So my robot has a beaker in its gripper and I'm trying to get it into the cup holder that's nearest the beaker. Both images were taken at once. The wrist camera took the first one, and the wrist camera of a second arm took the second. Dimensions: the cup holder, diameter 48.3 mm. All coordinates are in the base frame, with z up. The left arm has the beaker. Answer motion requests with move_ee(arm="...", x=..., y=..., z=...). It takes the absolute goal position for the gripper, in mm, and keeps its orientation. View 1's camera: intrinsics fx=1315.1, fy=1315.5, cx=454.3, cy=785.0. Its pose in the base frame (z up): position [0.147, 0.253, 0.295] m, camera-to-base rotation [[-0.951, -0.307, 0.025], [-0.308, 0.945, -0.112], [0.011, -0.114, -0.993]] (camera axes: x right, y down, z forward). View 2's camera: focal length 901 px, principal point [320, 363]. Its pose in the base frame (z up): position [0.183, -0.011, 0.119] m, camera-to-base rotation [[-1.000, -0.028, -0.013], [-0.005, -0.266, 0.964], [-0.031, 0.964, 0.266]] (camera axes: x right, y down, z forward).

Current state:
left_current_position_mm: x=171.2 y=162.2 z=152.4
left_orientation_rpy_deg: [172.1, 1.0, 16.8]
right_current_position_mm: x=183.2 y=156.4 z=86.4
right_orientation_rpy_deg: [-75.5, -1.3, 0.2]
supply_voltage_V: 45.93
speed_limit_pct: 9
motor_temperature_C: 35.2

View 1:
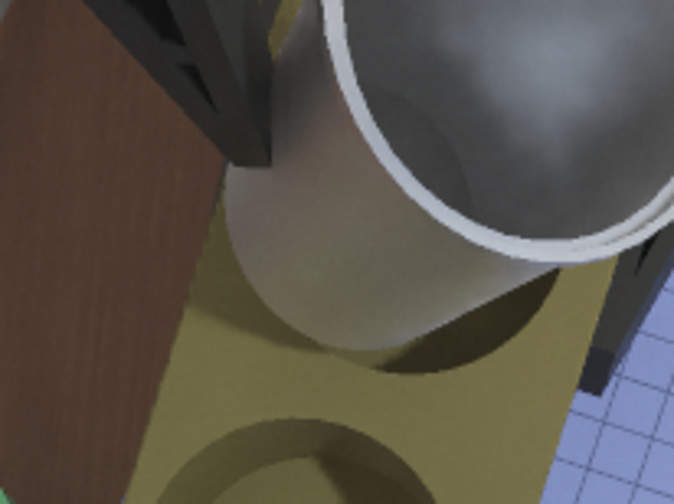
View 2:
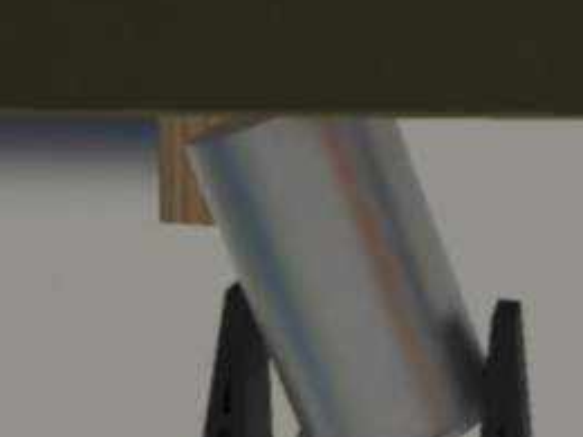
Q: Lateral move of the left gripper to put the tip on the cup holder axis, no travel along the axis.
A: move_ee(arm="left", x=165.4, y=155.6, z=153.2)
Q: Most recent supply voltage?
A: 45.93 V
